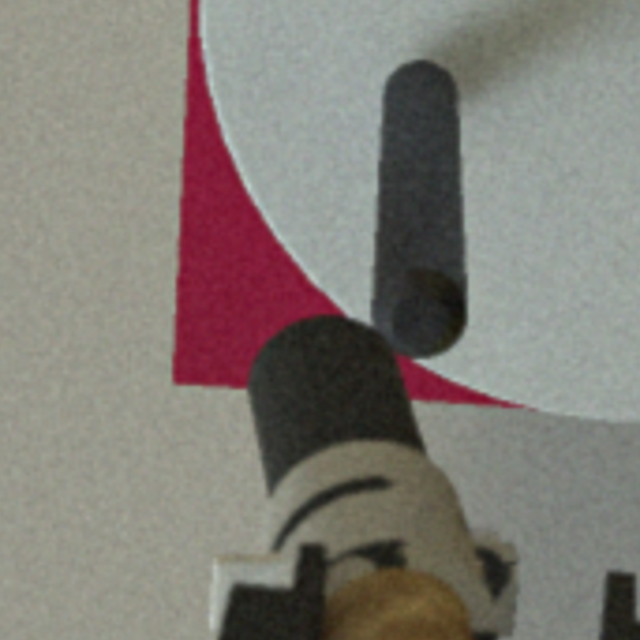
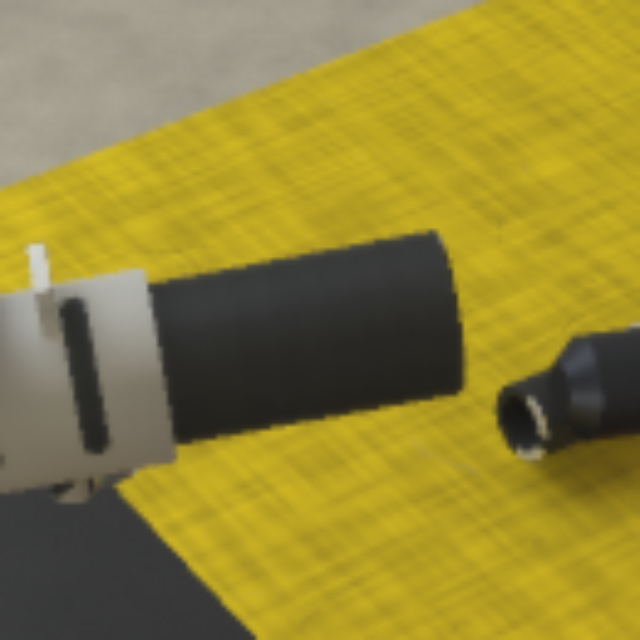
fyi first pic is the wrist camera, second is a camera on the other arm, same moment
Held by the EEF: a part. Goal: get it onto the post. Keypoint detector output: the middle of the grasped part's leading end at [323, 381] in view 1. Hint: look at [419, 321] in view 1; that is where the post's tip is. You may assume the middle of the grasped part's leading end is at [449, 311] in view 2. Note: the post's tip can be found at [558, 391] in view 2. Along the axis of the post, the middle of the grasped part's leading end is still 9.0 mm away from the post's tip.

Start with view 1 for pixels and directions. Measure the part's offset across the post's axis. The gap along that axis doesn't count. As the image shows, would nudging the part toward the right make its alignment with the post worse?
No
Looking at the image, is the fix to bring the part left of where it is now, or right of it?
The fix is to bring it right.
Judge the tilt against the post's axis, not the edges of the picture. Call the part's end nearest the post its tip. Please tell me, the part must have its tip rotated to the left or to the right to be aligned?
To the right.
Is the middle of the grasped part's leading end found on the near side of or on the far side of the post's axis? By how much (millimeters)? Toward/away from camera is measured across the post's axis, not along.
Far side, 2 mm
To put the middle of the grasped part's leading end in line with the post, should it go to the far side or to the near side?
Near side
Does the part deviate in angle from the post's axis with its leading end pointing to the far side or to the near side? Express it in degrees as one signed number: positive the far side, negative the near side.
-6
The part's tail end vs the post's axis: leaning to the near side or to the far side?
Far side
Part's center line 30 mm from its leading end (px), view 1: [379, 597]
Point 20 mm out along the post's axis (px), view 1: [419, 420]
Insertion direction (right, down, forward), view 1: [0.03, -0.24, 0.97]
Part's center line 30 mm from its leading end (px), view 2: [48, 386]
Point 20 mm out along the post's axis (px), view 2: [302, 424]
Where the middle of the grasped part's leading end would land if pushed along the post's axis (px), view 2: [566, 297]
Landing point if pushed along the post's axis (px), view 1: [327, 338]
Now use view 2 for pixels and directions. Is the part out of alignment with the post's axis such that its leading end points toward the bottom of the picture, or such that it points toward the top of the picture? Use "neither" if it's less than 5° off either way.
neither
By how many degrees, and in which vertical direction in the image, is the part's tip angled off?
3° up
